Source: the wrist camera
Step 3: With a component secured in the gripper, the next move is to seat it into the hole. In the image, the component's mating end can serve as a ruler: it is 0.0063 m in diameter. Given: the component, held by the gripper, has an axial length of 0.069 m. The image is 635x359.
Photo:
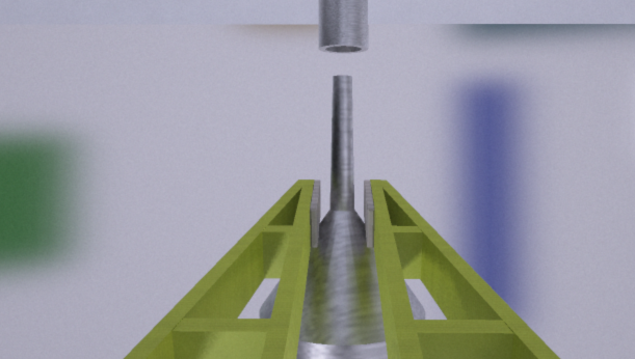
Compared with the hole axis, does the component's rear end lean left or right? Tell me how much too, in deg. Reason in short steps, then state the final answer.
Tip at (342, 76)
50 mm back along its center line: (342, 271)
If it were straight, that would be at (342, 271)
The difference has a component of 0.1 px left
At about 3.92 px/mm, that's 0.1 / 3.92 = 0.0 mm
Its rear end leans asin(0.0 / 50) = 0° that way
Answer: 0°
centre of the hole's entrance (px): (343, 49)
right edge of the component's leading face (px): (352, 76)
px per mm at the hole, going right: 3.7
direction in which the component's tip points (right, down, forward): [0.00, -1.00, 0.04]
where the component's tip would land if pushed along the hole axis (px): (342, 46)
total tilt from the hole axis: 0°
